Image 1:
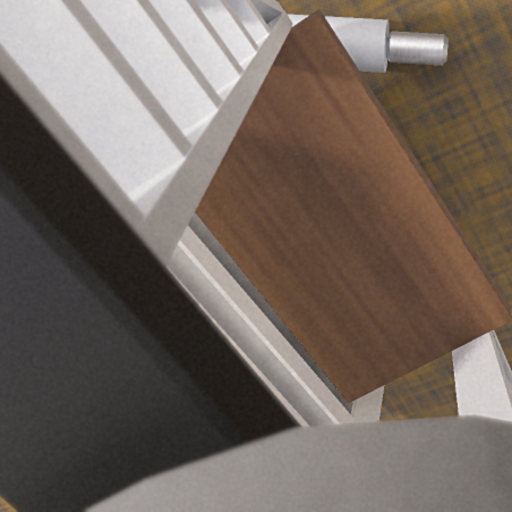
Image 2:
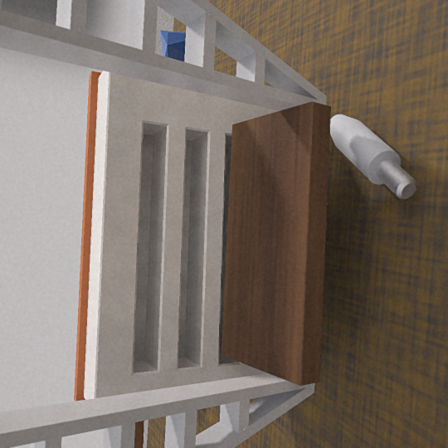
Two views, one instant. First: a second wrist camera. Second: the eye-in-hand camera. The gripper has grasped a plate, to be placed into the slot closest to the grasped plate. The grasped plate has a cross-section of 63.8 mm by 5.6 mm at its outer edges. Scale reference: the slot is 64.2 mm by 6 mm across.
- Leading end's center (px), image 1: [252, 273]
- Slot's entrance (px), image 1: [255, 286]
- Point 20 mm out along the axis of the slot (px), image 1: [343, 239]
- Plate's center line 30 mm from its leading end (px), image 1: [393, 192]
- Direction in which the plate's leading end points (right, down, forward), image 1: [-0.85, 0.48, 0.22]
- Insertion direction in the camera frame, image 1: [-0.83, 0.44, 0.35]
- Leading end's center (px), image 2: [235, 239]
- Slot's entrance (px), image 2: [233, 248]
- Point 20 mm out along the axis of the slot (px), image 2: [264, 248]
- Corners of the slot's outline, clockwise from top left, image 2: [226, 134], [246, 137], [239, 362], [219, 364]
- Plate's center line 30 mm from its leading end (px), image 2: [300, 241]
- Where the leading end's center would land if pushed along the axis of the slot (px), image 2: [233, 239]
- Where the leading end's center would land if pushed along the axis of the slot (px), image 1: [246, 276]
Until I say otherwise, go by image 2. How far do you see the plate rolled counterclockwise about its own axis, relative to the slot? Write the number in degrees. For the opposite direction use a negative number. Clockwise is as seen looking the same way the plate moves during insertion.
0
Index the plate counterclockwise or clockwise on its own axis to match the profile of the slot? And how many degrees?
0 degrees
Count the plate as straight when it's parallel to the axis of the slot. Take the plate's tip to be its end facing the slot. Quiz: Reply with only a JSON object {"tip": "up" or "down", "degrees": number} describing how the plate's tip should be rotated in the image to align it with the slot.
{"tip": "down", "degrees": 2}
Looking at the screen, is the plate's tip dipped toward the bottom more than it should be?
No
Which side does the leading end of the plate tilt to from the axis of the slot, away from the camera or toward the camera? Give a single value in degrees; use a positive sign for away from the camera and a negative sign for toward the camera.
-8
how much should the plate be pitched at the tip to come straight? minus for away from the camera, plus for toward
-8°
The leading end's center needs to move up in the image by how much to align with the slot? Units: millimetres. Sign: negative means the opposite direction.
-2.6
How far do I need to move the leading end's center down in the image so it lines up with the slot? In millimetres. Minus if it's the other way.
2.6
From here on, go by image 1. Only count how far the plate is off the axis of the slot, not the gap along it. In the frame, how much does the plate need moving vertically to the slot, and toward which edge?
2.4 mm, toward the bottom edge
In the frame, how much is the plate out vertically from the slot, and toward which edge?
2.4 mm, toward the top edge
